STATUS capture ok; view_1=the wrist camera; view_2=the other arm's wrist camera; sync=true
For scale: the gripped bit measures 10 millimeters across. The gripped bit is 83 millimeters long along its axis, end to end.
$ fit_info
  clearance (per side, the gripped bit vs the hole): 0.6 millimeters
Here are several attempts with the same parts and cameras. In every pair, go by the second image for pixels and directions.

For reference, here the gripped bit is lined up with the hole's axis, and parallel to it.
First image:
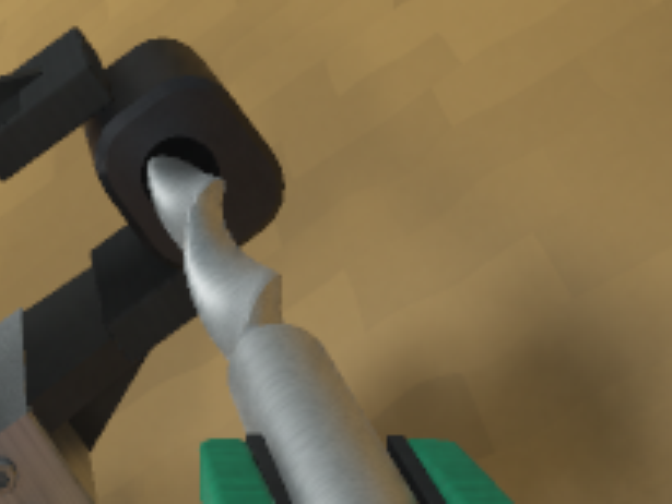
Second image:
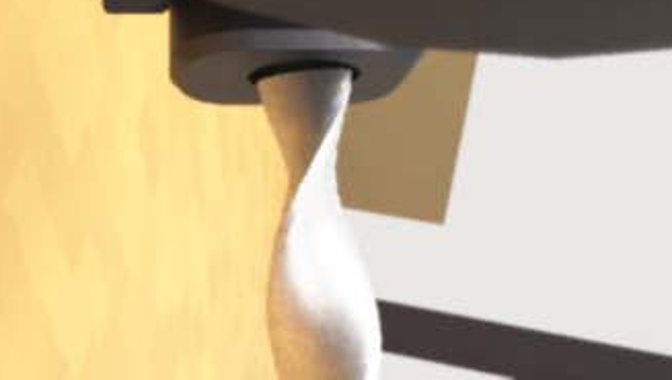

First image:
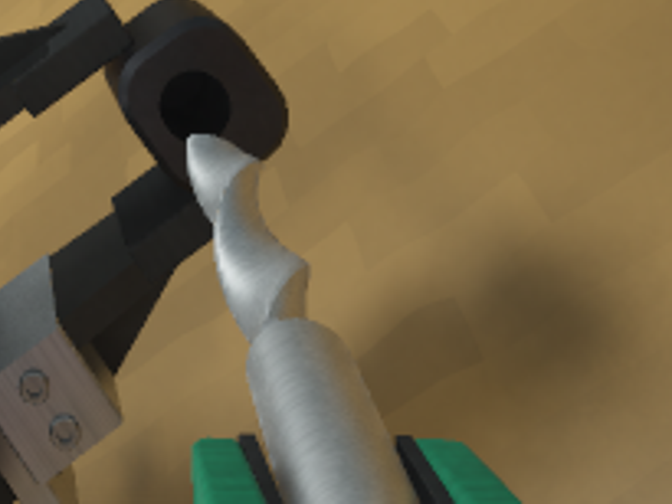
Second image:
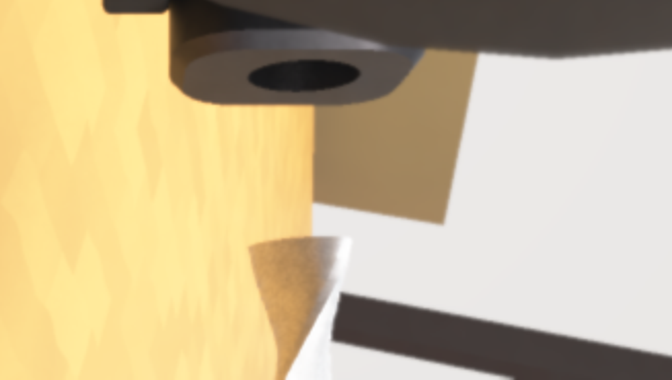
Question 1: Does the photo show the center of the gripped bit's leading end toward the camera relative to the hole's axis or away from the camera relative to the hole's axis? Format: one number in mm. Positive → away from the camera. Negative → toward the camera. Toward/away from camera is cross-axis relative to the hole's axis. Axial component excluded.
-1.6
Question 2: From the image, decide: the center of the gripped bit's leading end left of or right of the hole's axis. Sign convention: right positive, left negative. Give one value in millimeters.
-1.6
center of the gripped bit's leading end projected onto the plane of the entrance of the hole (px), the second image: (286, 72)

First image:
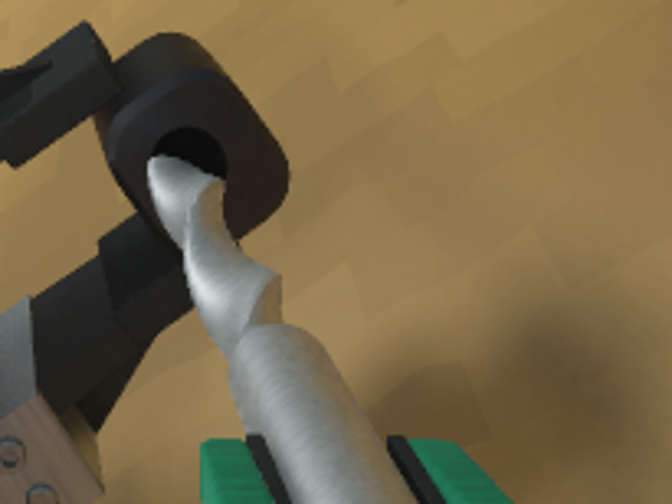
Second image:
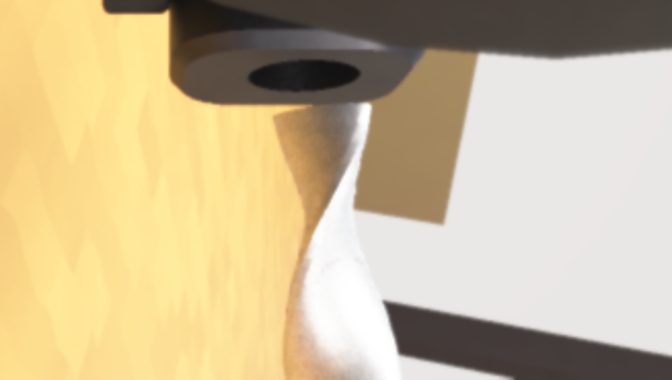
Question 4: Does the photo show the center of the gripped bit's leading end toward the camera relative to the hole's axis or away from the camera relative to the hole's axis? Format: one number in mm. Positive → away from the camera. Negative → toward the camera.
-1.4
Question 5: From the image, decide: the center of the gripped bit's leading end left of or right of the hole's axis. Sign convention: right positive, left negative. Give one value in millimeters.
1.3
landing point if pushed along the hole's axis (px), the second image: (316, 71)

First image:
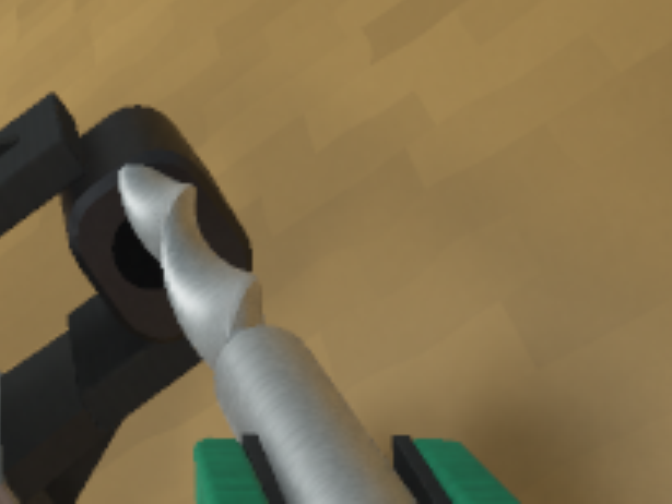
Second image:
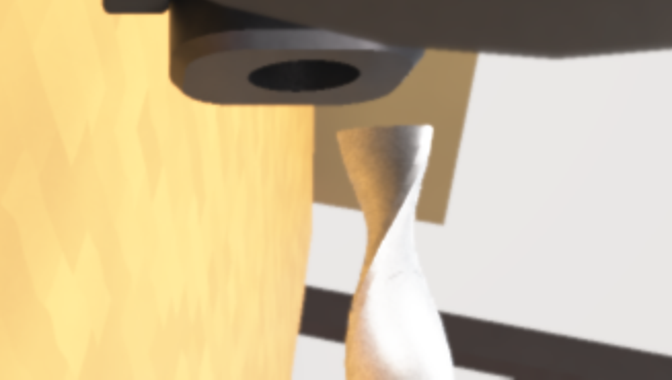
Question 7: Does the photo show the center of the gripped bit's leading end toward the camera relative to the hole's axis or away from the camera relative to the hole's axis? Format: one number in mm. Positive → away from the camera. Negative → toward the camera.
7.5
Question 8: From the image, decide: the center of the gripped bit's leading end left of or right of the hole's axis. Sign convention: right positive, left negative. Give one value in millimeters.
7.4
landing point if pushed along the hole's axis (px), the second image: (379, 92)

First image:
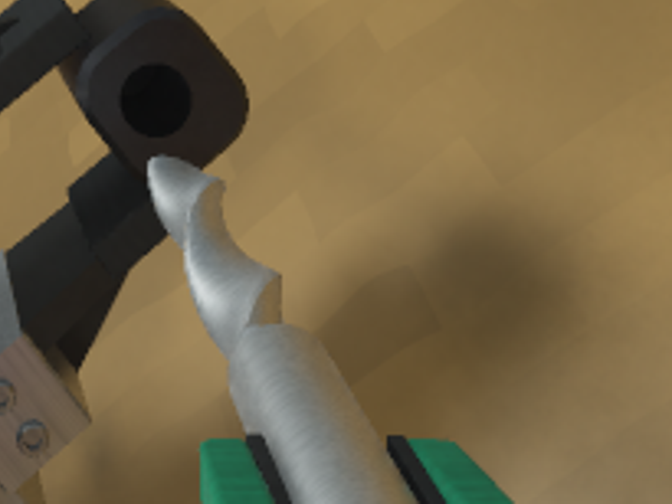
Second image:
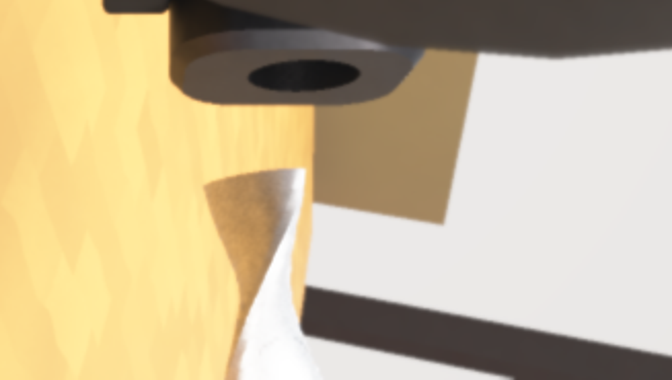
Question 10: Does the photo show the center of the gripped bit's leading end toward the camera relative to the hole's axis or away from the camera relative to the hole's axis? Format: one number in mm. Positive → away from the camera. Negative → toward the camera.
-4.9
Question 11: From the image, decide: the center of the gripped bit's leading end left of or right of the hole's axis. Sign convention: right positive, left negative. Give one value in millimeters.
-5.4
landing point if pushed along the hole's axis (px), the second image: (247, 64)

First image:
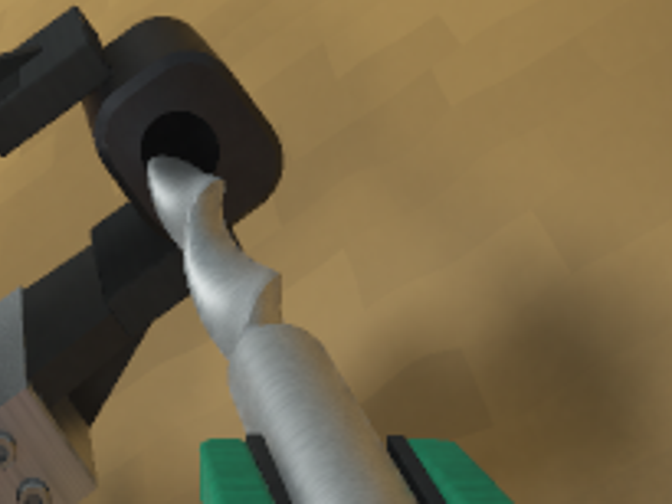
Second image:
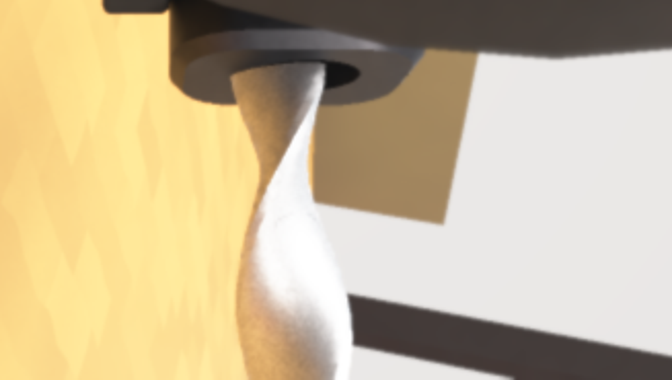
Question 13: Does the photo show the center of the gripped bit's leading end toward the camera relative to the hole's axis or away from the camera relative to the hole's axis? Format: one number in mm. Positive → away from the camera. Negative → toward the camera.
-2.5
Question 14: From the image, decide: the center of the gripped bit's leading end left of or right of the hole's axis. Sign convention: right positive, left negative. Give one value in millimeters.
-2.6
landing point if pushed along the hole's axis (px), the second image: (277, 70)
